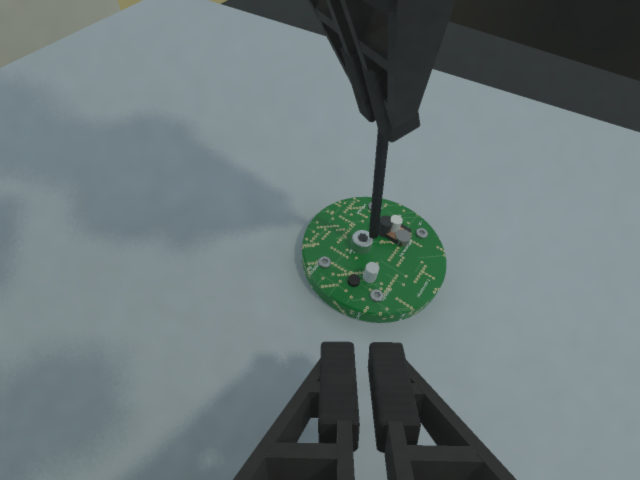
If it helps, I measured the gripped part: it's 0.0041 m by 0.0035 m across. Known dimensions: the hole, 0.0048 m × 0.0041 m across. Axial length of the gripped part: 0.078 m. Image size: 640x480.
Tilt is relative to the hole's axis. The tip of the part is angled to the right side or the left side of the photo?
It is angled to the right side.
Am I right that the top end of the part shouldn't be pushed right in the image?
No
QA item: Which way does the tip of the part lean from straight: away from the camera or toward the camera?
The tip leans 3° toward the camera.
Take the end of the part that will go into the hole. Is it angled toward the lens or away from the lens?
Toward the lens
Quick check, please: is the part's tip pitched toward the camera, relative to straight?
Yes
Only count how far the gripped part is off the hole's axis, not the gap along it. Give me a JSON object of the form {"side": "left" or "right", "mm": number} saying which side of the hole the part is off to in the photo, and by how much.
{"side": "right", "mm": 3.8}
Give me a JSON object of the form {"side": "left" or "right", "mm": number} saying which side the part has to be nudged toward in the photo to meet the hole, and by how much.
{"side": "left", "mm": 3.8}
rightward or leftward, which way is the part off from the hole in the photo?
rightward
